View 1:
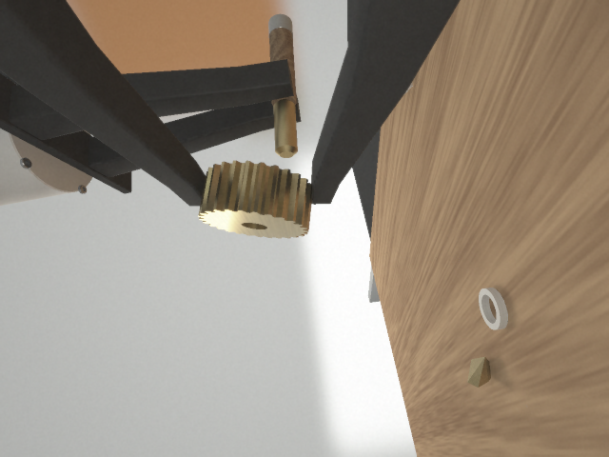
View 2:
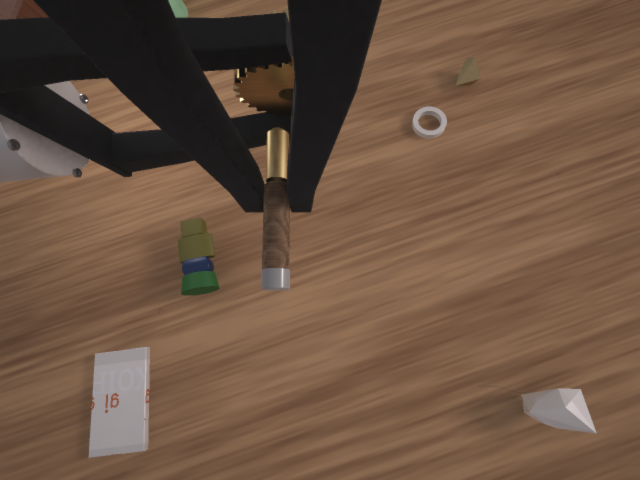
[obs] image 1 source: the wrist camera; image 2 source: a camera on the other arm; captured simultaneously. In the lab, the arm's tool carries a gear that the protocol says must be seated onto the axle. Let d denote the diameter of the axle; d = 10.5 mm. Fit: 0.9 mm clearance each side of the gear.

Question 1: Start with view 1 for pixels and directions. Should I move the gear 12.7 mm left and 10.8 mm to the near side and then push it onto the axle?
No. That move goes the wrong way. Swing the gear's rear end 9.3° right and 2.9° to the near side, pivoting on its leading end. Shift the gear 12.7 mm right and 10.8 mm to the near side. Then guide it straight on.
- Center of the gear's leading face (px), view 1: (260, 183)
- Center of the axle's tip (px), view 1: (286, 154)
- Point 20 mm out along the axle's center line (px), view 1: (288, 195)
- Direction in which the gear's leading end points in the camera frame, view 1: [0.11, -0.97, 0.23]
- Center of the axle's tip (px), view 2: (278, 131)
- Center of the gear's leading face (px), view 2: (292, 94)
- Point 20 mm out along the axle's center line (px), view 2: (278, 94)
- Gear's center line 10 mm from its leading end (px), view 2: (292, 73)
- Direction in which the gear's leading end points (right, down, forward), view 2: [0.00, 1.00, -0.05]
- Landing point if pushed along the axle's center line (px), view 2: (292, 113)
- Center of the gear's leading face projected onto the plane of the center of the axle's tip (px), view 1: (260, 165)
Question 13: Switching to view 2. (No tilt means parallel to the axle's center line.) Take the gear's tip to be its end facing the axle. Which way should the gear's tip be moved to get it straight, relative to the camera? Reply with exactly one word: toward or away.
toward
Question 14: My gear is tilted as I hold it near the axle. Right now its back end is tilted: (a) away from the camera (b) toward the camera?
b
